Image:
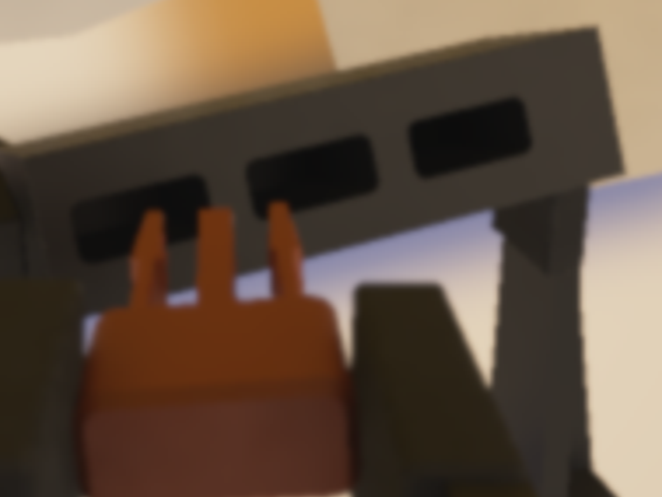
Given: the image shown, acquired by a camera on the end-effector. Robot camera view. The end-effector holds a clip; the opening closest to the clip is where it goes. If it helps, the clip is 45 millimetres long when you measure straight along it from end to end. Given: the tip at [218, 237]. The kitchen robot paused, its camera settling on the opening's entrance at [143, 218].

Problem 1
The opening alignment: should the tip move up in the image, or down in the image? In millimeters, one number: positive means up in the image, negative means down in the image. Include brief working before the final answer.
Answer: Tip at [218, 237], opening at [143, 218]
Gap along the axis ≈ 25.1 mm
Pushed straight in, it lands at [161, 216]
Its miss has a component of 1.9 px up in the image
Scale that way ≈ 8.11 px/mm
Offset = 1.9 / 8.11 = 0.2 mm
=> -0.2

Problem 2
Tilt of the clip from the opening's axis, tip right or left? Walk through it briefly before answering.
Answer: Tip at [218, 237]
30 mm back along its center line: [217, 361]
If it were straight, that would be at [321, 274]
The difference has a component of 95.8 px left
At about 11.71 px/mm, that's 95.8 / 11.71 = 8.2 mm
Its tail end leans asin(8.2 / 30) = 16° that way, so its tip points right
=> right

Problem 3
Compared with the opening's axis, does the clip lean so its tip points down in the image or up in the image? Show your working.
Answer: Tip at [218, 237]
30 mm back along its center line: [217, 361]
If it were straight, that would be at [321, 274]
The difference has a component of 86.1 px down in the image
At about 12.3 px/mm, that's 86.1 / 12.3 = 7.0 mm
Its tail end leans asin(7.0 / 30) = 13° that way, so its tip points up in the image
=> up

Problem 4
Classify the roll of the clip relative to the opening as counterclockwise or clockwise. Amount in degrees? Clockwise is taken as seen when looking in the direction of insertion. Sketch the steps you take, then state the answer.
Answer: Across its tip, its midline runs from [149, 242] to [288, 232]
Matched to the opening, that would run from [150, 248] to [287, 225]
So it's rolled about 6° clockwise
=> 6 degrees clockwise

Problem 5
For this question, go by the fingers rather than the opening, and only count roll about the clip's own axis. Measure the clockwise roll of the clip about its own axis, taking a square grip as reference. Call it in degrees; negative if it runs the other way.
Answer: -5

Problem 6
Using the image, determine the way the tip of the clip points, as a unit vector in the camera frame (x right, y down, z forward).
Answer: [0.01, -0.24, 0.97]

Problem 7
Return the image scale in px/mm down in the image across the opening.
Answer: 8.1

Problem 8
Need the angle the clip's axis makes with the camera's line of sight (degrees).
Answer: 19

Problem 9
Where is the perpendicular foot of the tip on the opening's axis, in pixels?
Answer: [197, 239]
